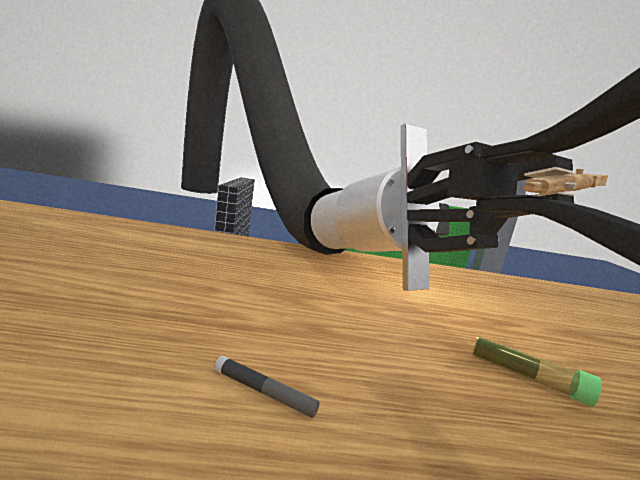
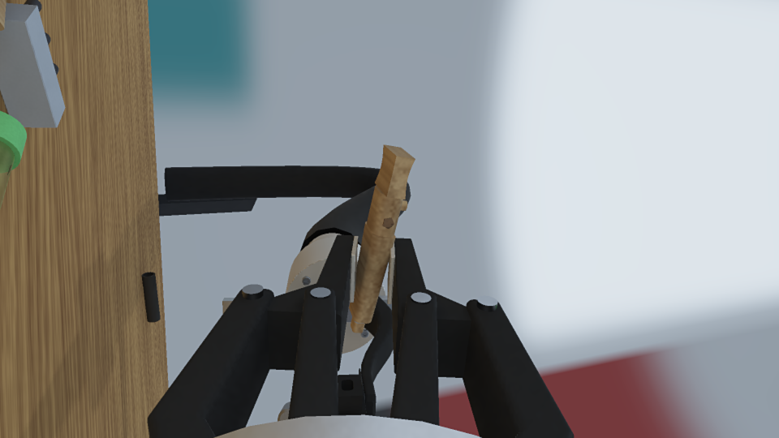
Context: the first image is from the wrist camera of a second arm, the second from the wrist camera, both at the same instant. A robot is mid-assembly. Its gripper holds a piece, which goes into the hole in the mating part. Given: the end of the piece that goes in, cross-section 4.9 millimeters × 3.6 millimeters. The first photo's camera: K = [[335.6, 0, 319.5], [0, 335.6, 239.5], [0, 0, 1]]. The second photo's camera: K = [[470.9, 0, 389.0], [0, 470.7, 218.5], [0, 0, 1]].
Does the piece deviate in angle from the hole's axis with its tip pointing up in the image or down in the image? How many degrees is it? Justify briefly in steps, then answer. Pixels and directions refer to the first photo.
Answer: Tip at x=529, y=187
50 mm back along its center line: x=583, y=180
If it were straight, that would be at x=582, y=196
The difference has a component of 16.0 px up in the image
At about 2.02 px/mm, that's 16.0 / 2.02 = 7.9 mm
Its rear end leans asin(7.9 / 50) = 9° that way, so its tip points down in the image
Final answer: Down, 9°
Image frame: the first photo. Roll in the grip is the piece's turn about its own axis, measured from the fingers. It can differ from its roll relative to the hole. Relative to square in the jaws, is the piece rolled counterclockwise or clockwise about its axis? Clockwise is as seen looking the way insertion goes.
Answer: Counterclockwise
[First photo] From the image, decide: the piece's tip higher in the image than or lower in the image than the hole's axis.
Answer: Higher
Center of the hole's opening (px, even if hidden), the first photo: x=503, y=185
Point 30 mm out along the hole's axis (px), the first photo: x=543, y=191
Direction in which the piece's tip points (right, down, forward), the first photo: [-0.86, 0.14, -0.49]
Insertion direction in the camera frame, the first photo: [-0.87, -0.02, -0.50]
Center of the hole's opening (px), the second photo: x=347, y=385
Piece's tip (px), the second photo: x=356, y=328
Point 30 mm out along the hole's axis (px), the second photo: x=350, y=311
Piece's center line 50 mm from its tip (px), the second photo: x=390, y=184
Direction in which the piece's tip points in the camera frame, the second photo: [-0.22, 0.92, 0.32]
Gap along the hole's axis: 26.0 mm
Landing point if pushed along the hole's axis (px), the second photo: x=353, y=392
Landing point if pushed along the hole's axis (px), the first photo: x=494, y=180
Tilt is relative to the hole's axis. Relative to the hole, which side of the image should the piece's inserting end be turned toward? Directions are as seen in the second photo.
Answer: Right
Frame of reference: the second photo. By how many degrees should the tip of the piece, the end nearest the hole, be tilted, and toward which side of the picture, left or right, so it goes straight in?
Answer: 9° to the right
